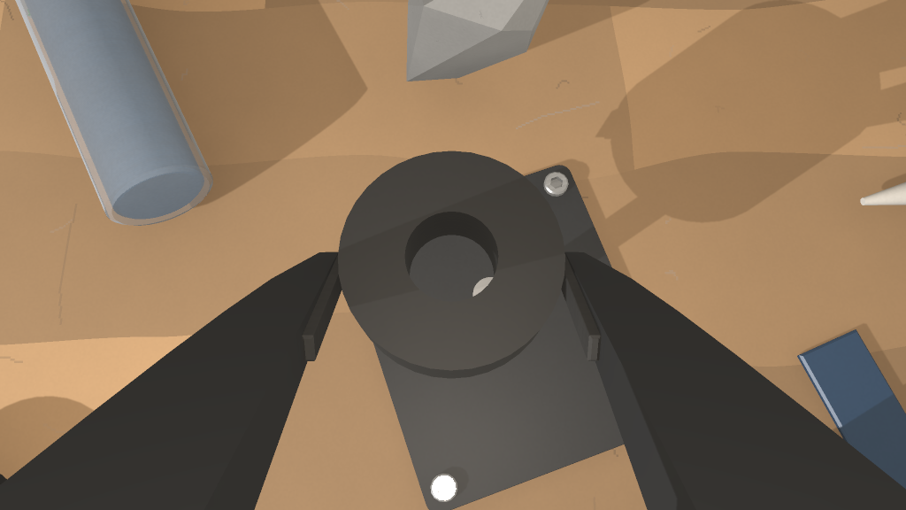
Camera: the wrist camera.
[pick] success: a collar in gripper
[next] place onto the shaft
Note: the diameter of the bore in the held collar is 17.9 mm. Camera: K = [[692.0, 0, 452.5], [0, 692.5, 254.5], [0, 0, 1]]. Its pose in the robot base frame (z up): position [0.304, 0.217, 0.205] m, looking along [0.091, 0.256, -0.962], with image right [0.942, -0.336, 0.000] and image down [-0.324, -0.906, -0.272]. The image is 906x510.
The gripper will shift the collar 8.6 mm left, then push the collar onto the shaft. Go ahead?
Not yet. That move goes the wrong way. Move the collar 8.6 mm right. Then guide it straight on.
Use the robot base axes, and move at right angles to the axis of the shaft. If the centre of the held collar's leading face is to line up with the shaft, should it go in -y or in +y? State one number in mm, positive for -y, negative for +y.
5.3
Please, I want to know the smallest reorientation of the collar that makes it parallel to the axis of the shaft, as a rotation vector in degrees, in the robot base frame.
[0, 0, 0]
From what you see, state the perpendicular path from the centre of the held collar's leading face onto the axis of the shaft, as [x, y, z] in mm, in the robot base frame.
[7.3, -5.3, 0.0]
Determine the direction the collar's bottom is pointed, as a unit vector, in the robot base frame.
[0.00, 0.00, -1.00]
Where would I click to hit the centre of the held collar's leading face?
(451, 275)
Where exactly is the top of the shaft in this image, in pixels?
(490, 294)
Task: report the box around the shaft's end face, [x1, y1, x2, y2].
[473, 277, 508, 311]
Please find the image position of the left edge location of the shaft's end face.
(473, 294)
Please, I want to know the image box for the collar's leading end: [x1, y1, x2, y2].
[349, 179, 553, 378]
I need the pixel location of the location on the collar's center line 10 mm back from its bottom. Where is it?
(451, 262)
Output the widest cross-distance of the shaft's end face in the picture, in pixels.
36
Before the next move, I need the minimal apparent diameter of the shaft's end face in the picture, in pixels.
35
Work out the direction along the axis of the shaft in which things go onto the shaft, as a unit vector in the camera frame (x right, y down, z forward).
[0.00, 0.27, 0.96]
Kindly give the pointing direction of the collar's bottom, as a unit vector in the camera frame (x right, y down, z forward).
[0.00, 0.27, 0.96]
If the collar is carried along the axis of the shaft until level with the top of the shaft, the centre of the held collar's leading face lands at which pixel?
(451, 283)
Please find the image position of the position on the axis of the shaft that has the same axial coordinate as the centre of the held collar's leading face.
(492, 286)
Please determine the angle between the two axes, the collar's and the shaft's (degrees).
0
